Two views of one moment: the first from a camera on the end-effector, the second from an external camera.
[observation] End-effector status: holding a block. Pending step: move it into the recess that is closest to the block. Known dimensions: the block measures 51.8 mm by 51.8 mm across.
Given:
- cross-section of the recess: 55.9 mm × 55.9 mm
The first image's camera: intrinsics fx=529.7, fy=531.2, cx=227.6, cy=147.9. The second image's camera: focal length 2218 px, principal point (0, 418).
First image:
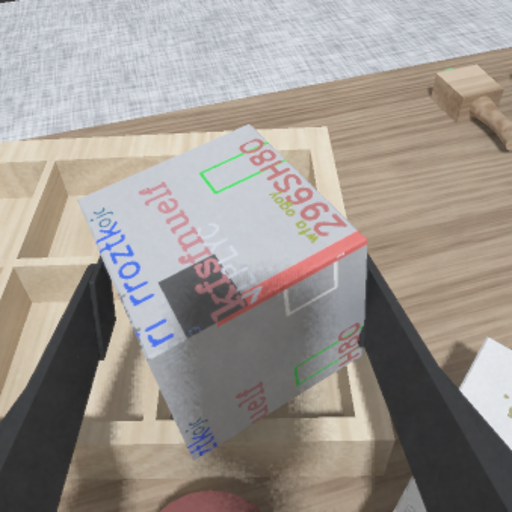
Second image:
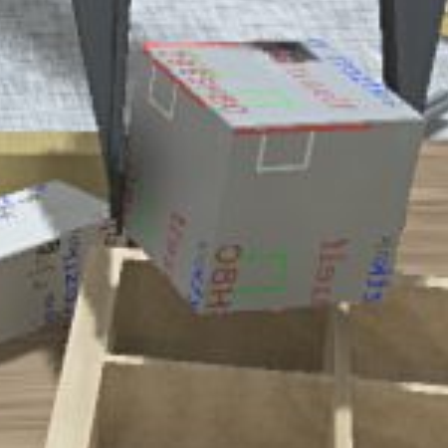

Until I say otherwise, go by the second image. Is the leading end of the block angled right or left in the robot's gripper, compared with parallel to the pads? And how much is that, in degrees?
6.5 deg left
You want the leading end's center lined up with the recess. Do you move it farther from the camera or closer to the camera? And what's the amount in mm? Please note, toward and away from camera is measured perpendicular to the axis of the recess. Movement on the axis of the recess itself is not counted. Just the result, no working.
8 mm closer
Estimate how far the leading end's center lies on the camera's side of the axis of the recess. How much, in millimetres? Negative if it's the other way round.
-8
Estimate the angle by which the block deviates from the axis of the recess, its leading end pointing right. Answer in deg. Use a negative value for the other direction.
-4.3
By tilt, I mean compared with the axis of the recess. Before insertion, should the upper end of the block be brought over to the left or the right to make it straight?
left
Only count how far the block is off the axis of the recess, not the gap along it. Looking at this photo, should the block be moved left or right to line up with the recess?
It should be moved left.
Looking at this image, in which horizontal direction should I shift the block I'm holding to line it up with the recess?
To the left.
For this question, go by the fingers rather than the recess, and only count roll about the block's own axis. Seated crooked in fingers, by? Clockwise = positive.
-25.7°
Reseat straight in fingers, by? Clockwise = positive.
+25.7°
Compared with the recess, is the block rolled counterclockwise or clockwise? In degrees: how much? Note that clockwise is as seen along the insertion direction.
28.4 deg counterclockwise
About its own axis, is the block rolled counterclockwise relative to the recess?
yes
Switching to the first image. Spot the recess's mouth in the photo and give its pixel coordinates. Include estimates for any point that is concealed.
(252, 328)
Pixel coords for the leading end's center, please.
(235, 330)
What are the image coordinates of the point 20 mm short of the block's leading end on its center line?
(226, 289)
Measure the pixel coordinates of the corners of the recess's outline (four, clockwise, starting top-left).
(173, 261), (328, 255), (355, 416), (155, 420)
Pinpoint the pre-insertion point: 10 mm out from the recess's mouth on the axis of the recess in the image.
(250, 310)
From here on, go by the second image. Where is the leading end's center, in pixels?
(247, 261)
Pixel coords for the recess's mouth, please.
(223, 314)
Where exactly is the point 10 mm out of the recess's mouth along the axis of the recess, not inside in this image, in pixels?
(227, 278)
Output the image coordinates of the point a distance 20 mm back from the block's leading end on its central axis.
(260, 189)
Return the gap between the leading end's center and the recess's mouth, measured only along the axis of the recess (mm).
12
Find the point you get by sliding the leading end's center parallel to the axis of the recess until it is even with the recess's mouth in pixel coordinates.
(242, 302)
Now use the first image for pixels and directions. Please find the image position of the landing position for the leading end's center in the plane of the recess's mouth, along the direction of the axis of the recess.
(238, 351)
